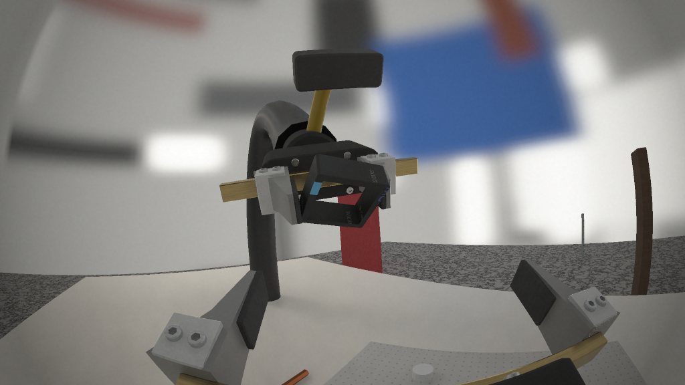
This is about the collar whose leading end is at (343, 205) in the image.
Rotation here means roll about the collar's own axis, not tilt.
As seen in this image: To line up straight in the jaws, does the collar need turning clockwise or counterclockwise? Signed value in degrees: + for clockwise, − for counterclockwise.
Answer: -16
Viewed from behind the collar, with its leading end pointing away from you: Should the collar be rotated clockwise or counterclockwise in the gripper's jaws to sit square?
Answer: Clockwise
